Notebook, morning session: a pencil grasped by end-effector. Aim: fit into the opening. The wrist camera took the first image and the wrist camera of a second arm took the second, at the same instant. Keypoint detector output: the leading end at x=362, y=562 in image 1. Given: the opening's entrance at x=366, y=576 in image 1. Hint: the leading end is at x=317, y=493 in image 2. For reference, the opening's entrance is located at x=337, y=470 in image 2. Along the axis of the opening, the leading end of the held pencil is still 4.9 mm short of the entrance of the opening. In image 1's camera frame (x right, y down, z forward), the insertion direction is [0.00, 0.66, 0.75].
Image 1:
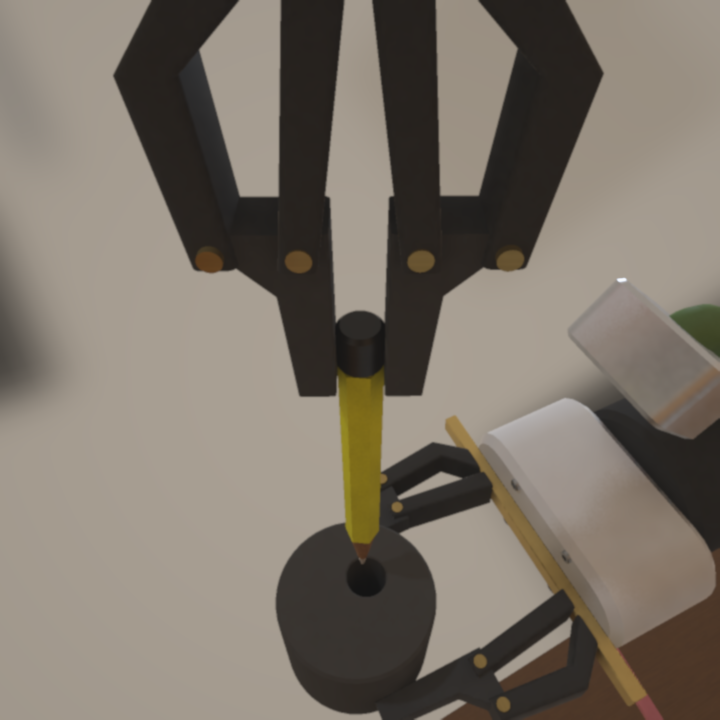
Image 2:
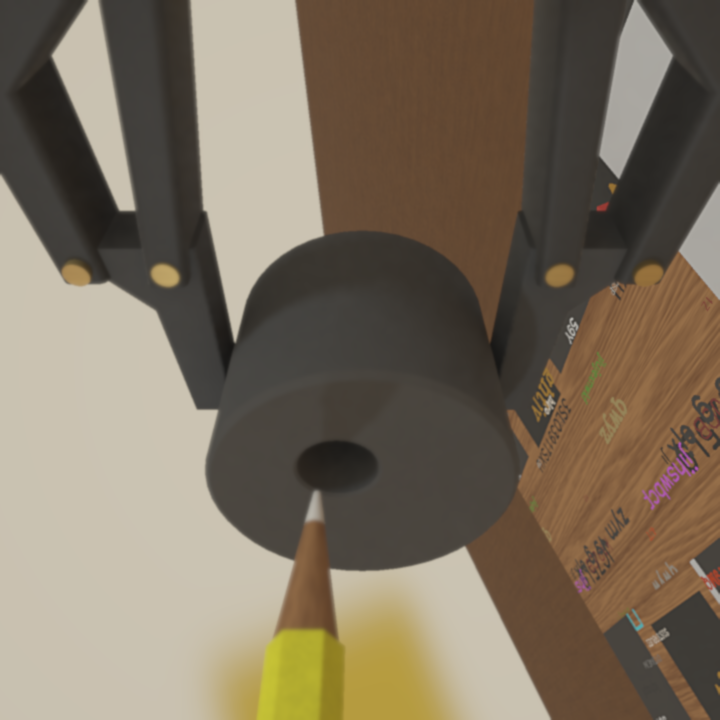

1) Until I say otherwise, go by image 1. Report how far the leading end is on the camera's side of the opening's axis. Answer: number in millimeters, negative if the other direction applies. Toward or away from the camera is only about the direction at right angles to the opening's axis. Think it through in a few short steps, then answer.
Image 1: leading end at x=362, y=562, opening at x=366, y=576
Image 2: leading end at x=317, y=493, opening at x=337, y=470
Let g be the gap along the axis, d the offset away from image 1's camera, and s the offset to the right in image 1
s ≈ -1.4 mm
In image 1 it looks 4.6 mm out along the axis: 0.38 g + 0.93 d + 0.01 s = 4.6
In image 2 it looks 3.9 mm out along the axis: 0.77 g - 0.23 d - 0.59 s = 3.9
Solving: g = 4.9 mm, d = 3.0 mm
Final answer: -3.0
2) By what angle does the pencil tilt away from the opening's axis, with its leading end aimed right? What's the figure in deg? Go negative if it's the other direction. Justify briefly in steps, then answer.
Leading end at x=362, y=562
50 mm back along its center line: x=361, y=490
If it were straight, that would be at x=362, y=491
The difference has a component of 0.5 px left
At about 3.41 px/mm, that's 0.5 / 3.41 = 0.1 mm
Its rear end leans asin(0.1 / 50) = 0° that way
Final answer: 0
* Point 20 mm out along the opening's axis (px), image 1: x=366, y=552
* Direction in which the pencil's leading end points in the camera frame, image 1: [0.00, 0.67, 0.75]
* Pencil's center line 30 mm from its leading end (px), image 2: x=302, y=680
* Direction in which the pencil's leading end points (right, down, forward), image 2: [0.00, -0.65, 0.76]
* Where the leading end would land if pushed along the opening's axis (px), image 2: x=318, y=470
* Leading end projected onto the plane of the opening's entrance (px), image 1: x=362, y=568
